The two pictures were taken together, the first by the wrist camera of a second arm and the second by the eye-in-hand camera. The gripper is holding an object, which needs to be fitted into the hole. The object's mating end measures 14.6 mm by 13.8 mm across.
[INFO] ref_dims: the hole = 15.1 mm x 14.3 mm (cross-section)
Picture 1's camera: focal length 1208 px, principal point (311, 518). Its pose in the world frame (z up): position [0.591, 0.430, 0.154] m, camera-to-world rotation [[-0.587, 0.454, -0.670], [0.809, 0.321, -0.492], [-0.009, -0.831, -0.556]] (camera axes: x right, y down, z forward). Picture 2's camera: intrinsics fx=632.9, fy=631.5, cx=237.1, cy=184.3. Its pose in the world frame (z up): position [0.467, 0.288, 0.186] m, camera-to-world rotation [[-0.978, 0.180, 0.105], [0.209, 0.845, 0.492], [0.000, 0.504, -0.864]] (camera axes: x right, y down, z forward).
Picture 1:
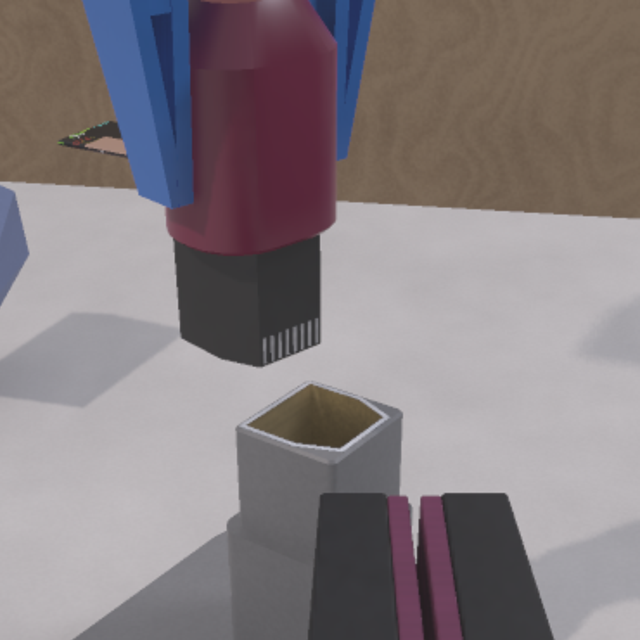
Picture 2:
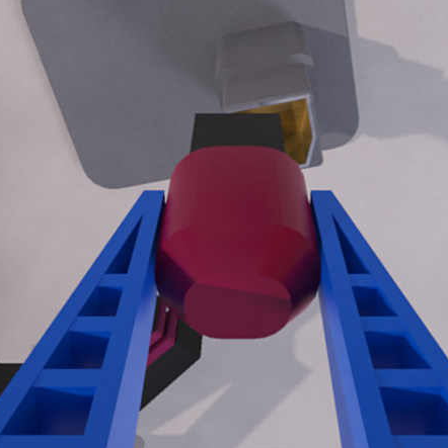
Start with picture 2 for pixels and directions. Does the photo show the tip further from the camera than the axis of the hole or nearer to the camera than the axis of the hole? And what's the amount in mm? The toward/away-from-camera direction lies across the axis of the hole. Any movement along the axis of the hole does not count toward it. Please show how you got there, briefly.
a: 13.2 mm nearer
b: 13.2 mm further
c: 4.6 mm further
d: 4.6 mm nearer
Picture 2: tip at (237, 148), hole at (274, 137)
Picture 1: tip at (256, 339), hole at (319, 418)
Let g be the gap along the axis, d the offset away from picture 2's camera, and s the offset to the right in picture 2
s ≈ -7.0 mm
In picture 2 it looks 1.1 mm out along the axis: 0.44 g + 0.9 d + 0.06 s = 1.1
In picture 1 it looks 10.3 mm out along the axis: 0.87 g - 0.34 d + 0.35 s = 10.3
Solving: g = 12.9 mm, d = -4.6 mm
Final answer: d
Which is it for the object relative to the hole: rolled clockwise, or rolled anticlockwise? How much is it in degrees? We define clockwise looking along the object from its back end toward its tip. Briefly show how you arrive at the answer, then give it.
Across its tip, its midline runs from (196, 148) to (278, 148)
Matched to the hole, that would run from (197, 155) to (277, 140)
So it's rolled about 12° clockwise
Final answer: Clockwise, 12°
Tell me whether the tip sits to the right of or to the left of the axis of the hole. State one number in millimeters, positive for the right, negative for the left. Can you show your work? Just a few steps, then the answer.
Tip at (237, 148), hole at (274, 137)
Gap along the axis ≈ 12.8 mm
Pushed straight in, it lands at (237, 118)
Its miss has a component of 35.4 px to the left
Scale that way ≈ 5.05 px/mm
Offset = 35.4 / 5.05 = 7.0 mm
Final answer: -7.0
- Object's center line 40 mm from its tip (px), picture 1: (244, 17)
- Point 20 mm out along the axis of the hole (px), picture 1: (319, 282)
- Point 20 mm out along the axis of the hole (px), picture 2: (279, 188)
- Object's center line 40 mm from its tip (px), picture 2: (237, 293)
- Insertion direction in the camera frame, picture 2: [0.00, -0.50, 0.86]
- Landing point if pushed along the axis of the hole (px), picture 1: (260, 424)
